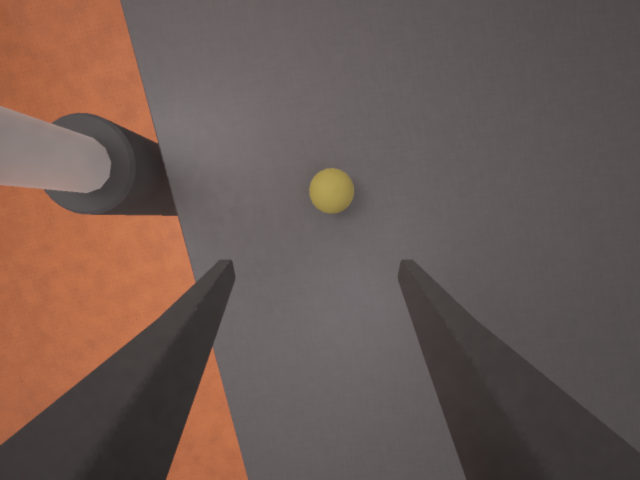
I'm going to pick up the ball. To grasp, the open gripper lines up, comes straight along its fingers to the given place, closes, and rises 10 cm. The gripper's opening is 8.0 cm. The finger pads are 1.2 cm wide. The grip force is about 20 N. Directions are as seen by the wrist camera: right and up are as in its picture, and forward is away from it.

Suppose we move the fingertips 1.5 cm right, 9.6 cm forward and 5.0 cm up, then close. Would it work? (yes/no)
no

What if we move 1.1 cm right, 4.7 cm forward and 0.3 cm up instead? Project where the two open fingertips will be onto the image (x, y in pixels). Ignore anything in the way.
(274, 256) and (394, 256)

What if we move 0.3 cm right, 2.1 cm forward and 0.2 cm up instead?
(252, 261) and (393, 261)

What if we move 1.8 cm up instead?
(234, 231) and (399, 231)

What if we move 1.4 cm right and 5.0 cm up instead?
(262, 166) and (427, 167)

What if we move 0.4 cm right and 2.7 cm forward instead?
(255, 263) and (391, 263)

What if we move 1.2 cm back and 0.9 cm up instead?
(225, 251) and (407, 251)

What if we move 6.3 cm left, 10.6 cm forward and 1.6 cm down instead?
(202, 273) and (292, 273)

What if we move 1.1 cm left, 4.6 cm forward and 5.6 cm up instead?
(240, 176) and (361, 176)
